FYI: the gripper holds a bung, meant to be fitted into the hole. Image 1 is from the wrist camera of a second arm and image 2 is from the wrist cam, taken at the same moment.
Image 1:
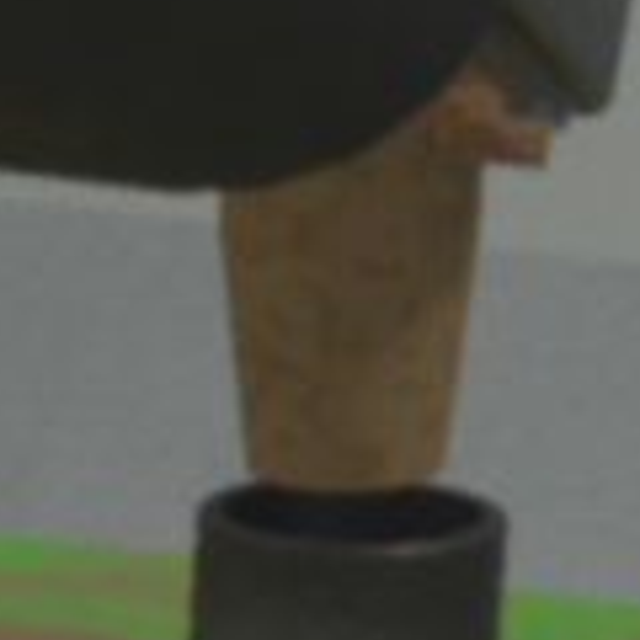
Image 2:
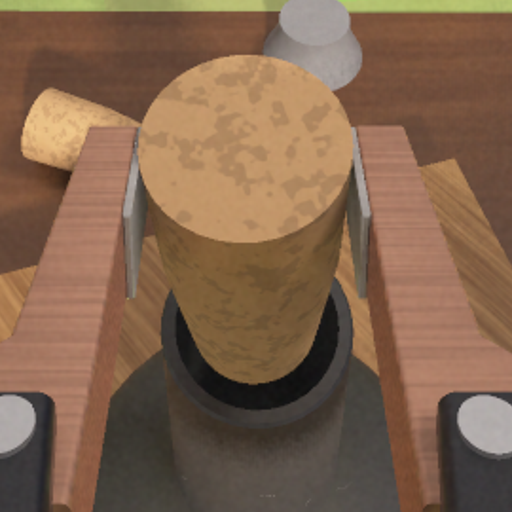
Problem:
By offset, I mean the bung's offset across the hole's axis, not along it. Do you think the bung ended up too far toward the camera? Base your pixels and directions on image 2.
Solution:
Yes
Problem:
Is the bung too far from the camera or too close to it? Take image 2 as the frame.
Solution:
Too close to the camera, by 1.3 mm.
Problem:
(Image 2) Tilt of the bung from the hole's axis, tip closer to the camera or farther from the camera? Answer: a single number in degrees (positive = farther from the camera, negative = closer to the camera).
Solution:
+2
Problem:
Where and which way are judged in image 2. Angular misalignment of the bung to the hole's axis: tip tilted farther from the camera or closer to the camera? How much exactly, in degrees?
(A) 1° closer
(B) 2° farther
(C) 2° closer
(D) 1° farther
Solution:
B
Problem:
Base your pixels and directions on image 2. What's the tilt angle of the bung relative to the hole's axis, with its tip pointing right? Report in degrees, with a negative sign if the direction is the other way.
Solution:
+2
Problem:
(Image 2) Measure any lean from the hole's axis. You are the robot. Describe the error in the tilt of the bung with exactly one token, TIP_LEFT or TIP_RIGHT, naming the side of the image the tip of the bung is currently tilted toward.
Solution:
TIP_RIGHT
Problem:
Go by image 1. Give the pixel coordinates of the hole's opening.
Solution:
[354, 509]
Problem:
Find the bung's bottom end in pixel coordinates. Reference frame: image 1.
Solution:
[346, 464]
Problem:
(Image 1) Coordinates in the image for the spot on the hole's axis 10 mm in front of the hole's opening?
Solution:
[362, 392]
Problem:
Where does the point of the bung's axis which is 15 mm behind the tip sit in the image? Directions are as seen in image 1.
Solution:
[349, 287]
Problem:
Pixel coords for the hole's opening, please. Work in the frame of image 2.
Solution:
[257, 322]
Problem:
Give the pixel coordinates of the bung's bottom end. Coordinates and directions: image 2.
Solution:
[254, 317]
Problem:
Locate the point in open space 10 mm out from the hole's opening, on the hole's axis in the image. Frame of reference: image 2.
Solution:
[257, 283]
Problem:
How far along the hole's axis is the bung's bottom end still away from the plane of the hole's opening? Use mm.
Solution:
4.1 mm
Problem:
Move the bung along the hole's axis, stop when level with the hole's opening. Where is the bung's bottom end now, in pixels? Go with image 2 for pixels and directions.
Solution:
[254, 332]
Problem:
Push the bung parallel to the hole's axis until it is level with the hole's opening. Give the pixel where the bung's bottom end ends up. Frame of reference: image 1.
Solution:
[343, 512]
